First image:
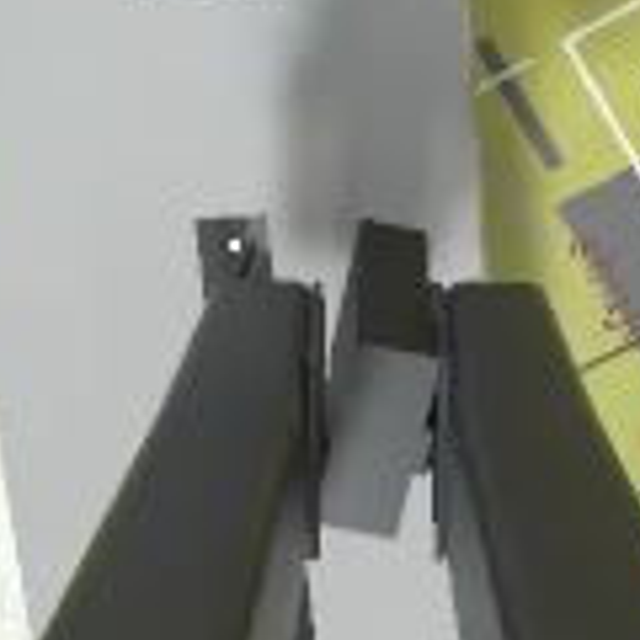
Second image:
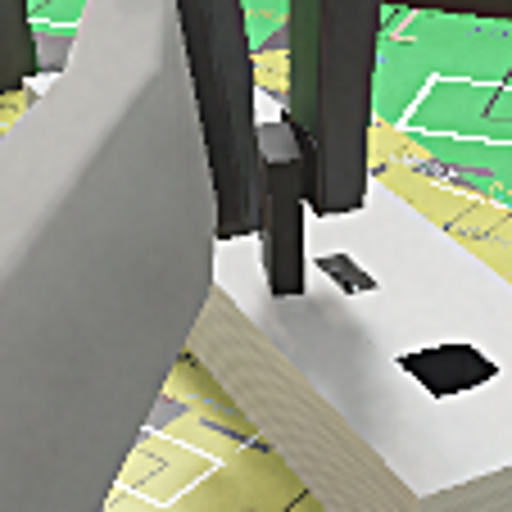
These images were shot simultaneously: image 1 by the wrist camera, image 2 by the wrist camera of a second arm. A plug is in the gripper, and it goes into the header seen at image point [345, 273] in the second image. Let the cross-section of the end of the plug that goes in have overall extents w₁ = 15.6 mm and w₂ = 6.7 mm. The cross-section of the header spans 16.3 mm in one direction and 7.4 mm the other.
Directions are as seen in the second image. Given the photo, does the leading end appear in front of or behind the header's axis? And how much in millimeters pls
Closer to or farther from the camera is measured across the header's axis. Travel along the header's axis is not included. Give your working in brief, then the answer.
The second image: leading end at (282, 275), header at (345, 273)
The first image: leading end at (377, 294), header at (239, 290)
Let g be the gap along the axis, d the offset away from the second image's camera, and s the offset to the right in the second image
s ≈ -12.7 mm
In the second image it looks -0.7 mm out along the axis: 0.87 g + 0.49 d + 0.01 s = -0.7
In the first image it looks -3.7 mm out along the axis: 0.43 g + 0.9 d - 0.08 s = -3.7
Solving: g = 3.1 mm, d = -6.7 mm
=> 6.7 mm in front

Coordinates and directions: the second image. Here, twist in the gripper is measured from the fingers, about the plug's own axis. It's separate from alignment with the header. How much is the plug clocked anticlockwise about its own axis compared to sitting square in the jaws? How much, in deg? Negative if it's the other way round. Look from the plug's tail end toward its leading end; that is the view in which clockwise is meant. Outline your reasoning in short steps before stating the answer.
Across its leading end, its midline runs from (266, 277) to (299, 273)
Square in the fingers, that would run from (266, 279) to (298, 272)
So it's rolled about 12° clockwise
=> -12

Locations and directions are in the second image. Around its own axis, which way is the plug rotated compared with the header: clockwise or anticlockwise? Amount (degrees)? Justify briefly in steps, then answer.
Across its leading end, its midline runs from (266, 277) to (299, 273)
Matched to the header, that would run from (267, 280) to (298, 271)
So it's rolled about 17° clockwise
=> 17° clockwise

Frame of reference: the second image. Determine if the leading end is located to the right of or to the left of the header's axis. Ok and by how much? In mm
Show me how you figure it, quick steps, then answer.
Leading end at (282, 275), header at (345, 273)
Gap along the axis ≈ 3.1 mm
Pushed straight in, it lands at (282, 289)
Its miss has a component of 62.9 px to the left
Scale that way ≈ 4.97 px/mm
Offset = 62.9 / 4.97 = 12.7 mm
=> 12.7 mm left

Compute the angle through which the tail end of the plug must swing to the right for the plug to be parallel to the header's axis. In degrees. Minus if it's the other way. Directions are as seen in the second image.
3
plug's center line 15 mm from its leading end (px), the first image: (376, 362)
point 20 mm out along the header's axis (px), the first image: (209, 382)
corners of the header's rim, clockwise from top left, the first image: (193, 218), (266, 214), (283, 361), (212, 365)
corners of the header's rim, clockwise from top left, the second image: (311, 260), (342, 252), (381, 286), (349, 295)
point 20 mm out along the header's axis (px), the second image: (348, 185)
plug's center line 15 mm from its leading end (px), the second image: (279, 209)
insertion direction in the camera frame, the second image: [-0.06, 0.91, 0.42]
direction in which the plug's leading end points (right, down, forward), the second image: [-0.02, 0.89, 0.45]
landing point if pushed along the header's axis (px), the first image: (378, 281)
